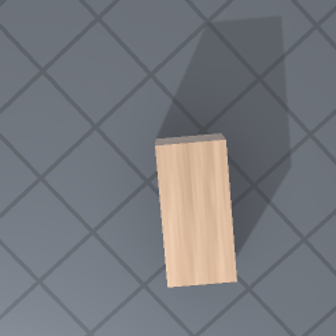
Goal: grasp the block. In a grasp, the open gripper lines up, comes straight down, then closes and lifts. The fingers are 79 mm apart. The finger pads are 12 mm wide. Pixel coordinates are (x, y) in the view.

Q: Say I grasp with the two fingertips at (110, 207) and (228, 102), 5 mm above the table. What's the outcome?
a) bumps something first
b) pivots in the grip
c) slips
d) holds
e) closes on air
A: c
